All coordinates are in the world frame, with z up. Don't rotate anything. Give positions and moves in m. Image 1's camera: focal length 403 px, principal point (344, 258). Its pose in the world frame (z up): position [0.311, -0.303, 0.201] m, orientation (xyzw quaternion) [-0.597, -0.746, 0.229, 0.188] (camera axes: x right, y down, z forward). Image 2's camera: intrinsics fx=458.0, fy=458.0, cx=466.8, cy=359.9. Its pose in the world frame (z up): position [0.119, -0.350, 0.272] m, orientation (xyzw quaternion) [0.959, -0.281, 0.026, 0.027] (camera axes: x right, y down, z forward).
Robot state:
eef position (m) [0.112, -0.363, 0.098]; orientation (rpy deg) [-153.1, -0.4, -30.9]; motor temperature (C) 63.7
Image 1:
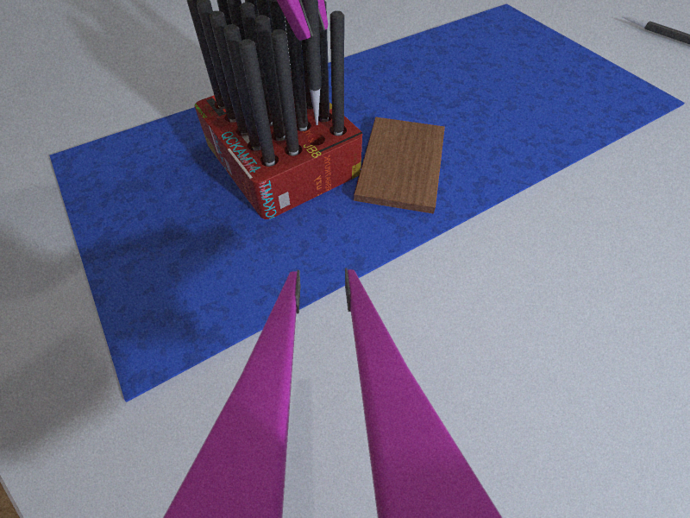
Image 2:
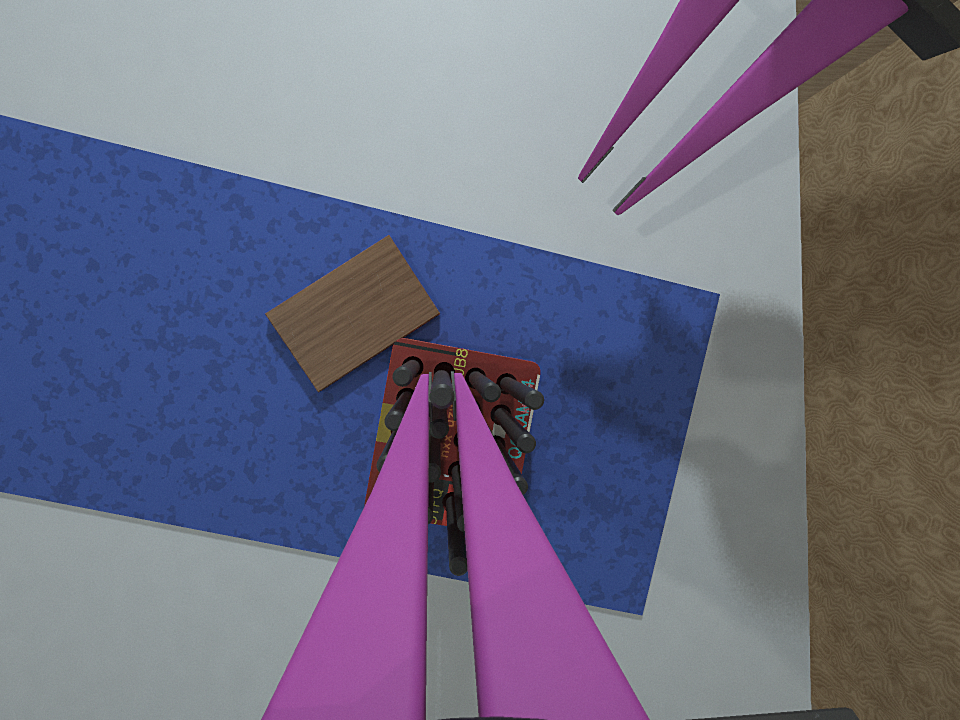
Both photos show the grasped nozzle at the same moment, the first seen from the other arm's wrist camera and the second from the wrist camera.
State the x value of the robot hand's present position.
0.112 m
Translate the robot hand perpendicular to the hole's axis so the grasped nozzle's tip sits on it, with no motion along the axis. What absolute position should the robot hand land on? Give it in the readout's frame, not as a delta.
[0.114, -0.364, 0.098]
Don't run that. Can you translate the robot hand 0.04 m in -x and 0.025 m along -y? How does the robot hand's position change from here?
[-0.040, -0.025, 0.000]
